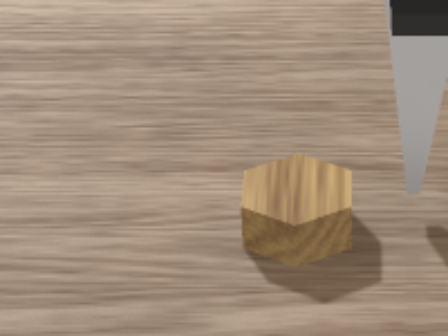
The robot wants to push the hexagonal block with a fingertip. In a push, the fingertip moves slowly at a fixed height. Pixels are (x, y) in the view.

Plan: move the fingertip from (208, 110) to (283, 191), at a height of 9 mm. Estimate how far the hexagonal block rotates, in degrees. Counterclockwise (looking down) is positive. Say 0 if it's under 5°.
0
